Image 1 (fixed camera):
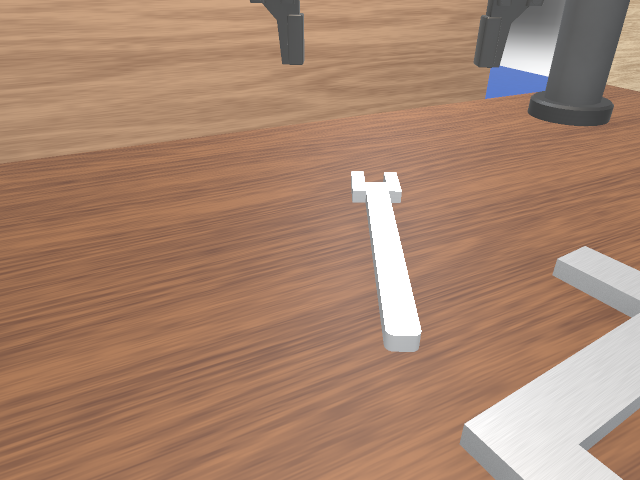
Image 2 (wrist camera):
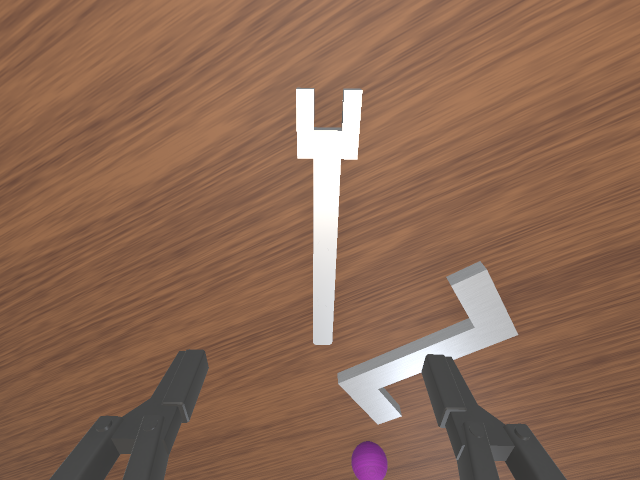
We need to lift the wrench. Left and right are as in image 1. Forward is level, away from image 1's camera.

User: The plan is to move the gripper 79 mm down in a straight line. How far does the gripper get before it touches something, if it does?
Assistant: All the way
